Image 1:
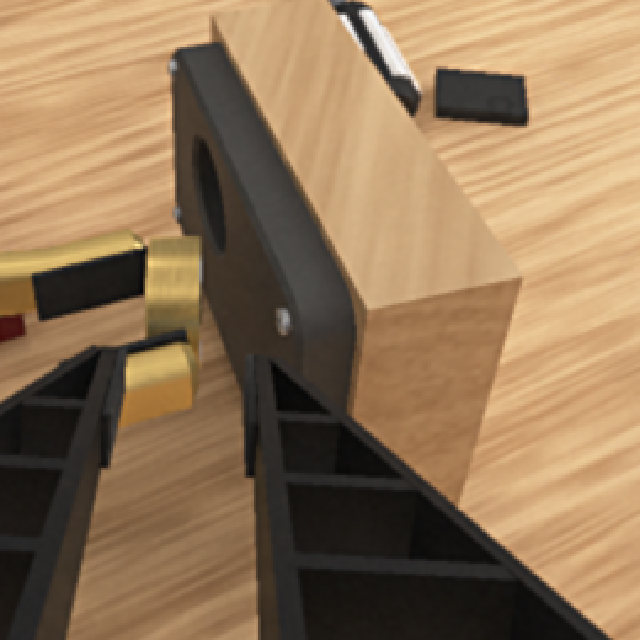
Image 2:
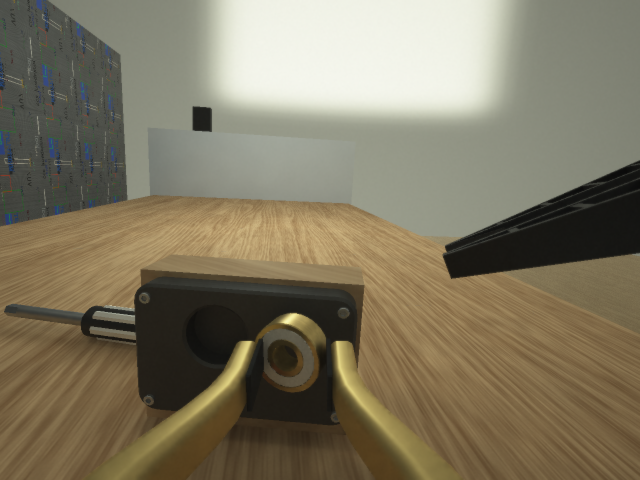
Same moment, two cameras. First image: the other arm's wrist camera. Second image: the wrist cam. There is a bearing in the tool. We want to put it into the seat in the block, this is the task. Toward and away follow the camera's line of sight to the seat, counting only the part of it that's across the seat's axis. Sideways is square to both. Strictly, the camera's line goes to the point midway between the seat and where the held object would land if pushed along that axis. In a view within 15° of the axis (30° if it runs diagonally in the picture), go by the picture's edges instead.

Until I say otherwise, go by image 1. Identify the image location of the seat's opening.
(208, 196)
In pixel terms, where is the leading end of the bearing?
(200, 303)
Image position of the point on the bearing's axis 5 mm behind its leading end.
(172, 303)
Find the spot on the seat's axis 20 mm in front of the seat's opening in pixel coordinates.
(115, 213)
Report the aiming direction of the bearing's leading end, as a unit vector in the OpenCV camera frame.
[1.00, 0.01, 0.00]
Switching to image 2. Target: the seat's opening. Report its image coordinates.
(215, 337)
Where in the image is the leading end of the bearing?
(296, 346)
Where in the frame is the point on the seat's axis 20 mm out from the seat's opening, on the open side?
(194, 364)
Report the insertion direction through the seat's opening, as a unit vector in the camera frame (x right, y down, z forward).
[0.06, -0.18, 0.98]
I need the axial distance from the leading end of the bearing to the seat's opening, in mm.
11 mm
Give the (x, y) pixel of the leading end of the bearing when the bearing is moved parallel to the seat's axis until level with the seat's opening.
(299, 332)
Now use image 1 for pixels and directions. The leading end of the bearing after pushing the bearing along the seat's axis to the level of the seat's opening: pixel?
(256, 291)
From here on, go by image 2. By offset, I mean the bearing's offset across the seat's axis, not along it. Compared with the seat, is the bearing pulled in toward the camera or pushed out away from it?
Pulled in
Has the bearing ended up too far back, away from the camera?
No
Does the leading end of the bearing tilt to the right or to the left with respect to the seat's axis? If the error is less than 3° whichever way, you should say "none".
Right
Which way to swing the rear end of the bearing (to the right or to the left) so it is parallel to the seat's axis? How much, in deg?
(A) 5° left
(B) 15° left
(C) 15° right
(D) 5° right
C
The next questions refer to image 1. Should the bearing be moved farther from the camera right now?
Yes
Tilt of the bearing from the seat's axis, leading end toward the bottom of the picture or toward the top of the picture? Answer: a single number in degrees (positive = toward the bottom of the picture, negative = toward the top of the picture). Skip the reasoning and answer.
11
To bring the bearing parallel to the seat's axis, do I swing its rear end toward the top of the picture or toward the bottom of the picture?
Down
